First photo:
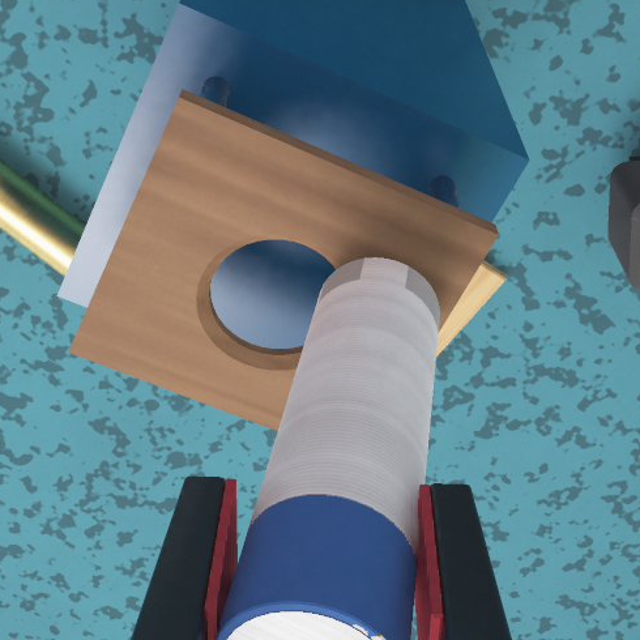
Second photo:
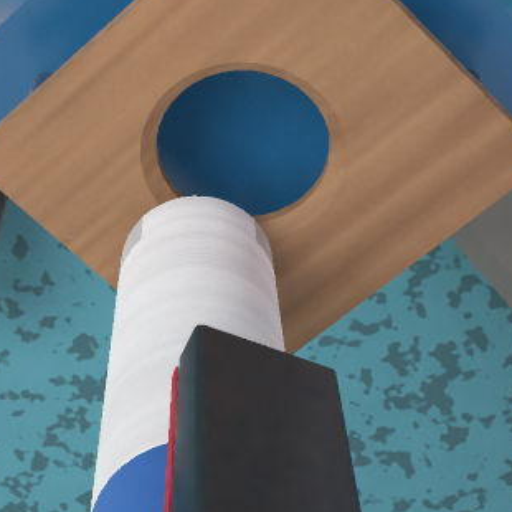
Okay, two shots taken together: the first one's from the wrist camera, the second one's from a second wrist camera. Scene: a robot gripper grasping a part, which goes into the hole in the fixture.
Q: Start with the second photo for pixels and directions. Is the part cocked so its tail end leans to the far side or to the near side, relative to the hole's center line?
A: near side

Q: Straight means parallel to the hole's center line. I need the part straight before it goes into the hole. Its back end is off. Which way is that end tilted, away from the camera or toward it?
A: Toward the camera.

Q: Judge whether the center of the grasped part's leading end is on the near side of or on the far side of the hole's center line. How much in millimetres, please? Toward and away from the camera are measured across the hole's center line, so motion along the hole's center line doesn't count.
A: far side, 16.8 mm

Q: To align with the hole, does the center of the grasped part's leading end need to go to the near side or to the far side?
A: near side

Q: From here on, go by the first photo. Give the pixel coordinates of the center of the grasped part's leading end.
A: (378, 309)

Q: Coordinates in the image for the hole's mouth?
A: (276, 304)

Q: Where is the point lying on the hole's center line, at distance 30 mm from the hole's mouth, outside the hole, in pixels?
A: (261, 420)

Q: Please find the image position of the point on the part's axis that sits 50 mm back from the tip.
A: (335, 532)

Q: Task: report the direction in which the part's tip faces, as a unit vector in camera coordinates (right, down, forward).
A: [0.14, -0.39, 0.91]

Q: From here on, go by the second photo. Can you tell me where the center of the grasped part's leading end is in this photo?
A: (196, 264)

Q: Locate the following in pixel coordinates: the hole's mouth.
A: (242, 155)

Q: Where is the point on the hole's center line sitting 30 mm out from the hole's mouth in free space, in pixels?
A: (240, 289)

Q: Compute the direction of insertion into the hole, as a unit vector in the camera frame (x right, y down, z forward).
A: [0.03, -0.37, 0.93]

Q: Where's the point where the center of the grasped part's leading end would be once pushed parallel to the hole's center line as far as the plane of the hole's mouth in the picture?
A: (197, 258)

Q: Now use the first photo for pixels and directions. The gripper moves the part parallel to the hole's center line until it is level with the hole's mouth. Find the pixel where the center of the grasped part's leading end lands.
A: (378, 305)
